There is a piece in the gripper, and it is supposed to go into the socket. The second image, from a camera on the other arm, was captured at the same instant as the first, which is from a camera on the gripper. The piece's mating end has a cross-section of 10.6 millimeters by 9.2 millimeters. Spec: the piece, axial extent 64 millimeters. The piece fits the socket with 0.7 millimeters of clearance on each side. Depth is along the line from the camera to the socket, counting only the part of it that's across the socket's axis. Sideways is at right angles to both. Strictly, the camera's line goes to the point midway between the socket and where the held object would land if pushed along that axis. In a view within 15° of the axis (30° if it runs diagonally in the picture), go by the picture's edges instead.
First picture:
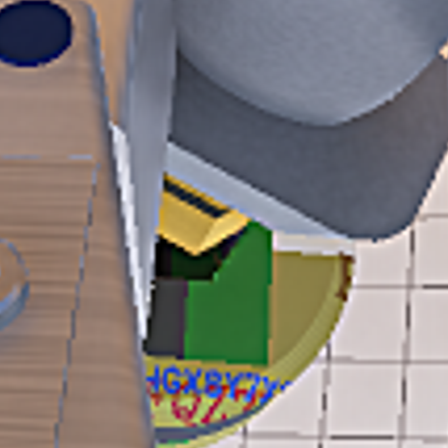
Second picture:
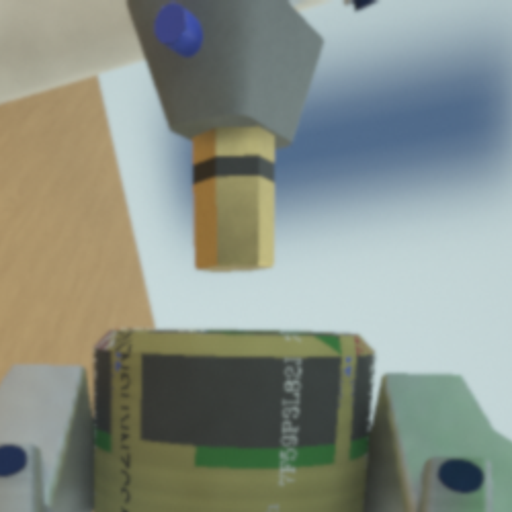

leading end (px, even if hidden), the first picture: [191, 199]
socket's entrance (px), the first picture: [181, 222]
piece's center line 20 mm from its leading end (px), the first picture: [234, 117]
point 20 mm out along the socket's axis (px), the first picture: [211, 158]
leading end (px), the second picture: [234, 268]
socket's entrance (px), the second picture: [231, 331]
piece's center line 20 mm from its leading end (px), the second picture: [232, 106]
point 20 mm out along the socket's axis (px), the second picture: [236, 173]
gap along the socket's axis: 8 mm
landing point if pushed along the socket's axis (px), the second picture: [232, 331]
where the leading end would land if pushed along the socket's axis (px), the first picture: [180, 223]
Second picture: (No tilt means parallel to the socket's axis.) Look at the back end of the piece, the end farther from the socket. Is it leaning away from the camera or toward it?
Away
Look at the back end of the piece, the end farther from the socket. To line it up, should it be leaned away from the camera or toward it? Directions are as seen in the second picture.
Toward it
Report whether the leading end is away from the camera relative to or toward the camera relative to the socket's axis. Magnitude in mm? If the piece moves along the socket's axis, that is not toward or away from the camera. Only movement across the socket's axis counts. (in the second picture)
0 mm
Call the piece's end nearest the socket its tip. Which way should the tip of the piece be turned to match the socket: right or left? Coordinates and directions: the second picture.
Left
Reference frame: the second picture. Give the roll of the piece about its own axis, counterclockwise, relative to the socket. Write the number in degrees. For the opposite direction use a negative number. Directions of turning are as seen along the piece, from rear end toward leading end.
-23.9
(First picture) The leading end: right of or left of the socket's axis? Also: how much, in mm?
0 mm
